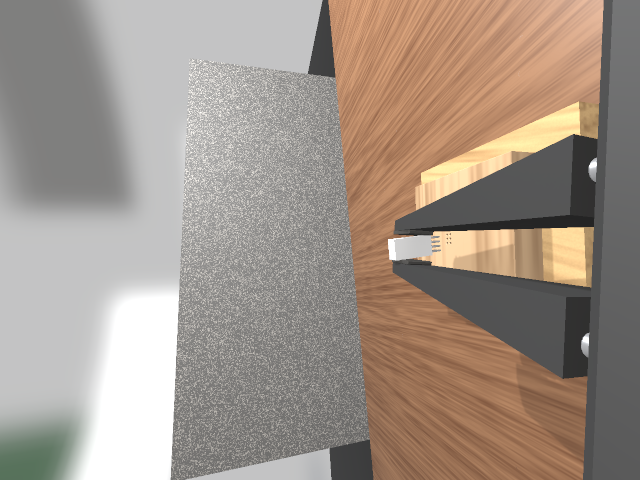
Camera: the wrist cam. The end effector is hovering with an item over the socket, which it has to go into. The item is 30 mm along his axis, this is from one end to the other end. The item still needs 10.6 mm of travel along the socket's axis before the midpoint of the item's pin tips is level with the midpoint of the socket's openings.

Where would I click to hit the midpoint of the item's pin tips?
(438, 243)
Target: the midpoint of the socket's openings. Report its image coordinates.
(448, 236)
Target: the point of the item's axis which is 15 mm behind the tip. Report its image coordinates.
(415, 246)
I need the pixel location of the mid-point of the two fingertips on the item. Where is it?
(403, 246)
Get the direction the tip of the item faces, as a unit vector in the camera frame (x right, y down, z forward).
[0.96, -0.11, 0.25]
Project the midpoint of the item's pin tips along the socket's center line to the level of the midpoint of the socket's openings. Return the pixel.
(454, 243)
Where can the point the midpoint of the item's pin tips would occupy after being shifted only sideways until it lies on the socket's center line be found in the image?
(432, 237)
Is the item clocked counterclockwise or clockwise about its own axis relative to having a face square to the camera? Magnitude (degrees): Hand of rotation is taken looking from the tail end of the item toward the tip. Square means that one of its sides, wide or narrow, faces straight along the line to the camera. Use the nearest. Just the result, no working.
Clockwise, 7°
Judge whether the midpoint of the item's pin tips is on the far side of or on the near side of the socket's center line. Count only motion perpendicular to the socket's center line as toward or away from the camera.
Near side
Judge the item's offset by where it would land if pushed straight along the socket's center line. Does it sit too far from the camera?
No.
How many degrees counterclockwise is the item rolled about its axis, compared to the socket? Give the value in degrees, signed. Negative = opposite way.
-1
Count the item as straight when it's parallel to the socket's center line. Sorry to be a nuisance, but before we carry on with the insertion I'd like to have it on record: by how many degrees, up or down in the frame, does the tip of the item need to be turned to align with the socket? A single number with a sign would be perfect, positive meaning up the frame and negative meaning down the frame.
-5°
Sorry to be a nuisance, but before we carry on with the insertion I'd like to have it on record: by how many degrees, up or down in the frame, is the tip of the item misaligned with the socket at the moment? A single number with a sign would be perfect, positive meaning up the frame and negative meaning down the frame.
+5°
